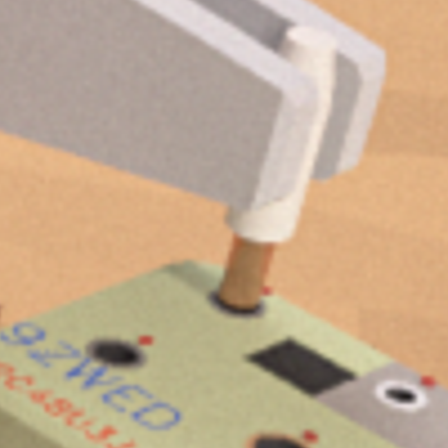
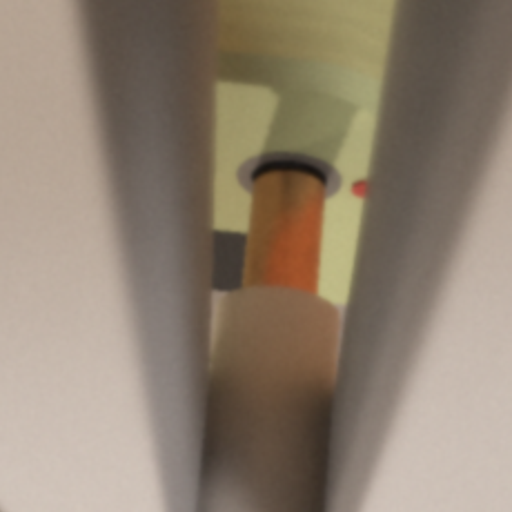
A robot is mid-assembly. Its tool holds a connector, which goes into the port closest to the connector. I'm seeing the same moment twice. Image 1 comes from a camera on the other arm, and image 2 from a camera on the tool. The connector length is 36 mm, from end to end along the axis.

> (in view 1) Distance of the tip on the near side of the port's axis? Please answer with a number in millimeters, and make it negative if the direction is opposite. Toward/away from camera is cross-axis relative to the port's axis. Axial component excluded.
0

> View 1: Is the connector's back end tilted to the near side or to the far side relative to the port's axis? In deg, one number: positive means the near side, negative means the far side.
0

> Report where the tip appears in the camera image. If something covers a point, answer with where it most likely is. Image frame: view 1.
[237, 302]

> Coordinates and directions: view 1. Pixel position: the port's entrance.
[237, 303]

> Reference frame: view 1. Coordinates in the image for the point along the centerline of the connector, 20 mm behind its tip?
[277, 159]

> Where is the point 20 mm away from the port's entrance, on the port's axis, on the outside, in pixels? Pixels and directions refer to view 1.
[277, 160]

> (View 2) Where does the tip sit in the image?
[290, 180]

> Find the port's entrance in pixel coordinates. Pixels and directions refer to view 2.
[289, 178]

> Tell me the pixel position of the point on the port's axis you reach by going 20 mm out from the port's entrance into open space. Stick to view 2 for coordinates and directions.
[266, 427]

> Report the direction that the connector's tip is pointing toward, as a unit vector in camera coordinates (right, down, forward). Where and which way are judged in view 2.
[0.10, -0.92, 0.39]

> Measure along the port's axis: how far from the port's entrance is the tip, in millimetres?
0 mm

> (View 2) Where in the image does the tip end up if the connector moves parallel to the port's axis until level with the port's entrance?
[290, 178]

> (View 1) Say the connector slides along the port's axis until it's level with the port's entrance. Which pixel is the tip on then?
[237, 303]
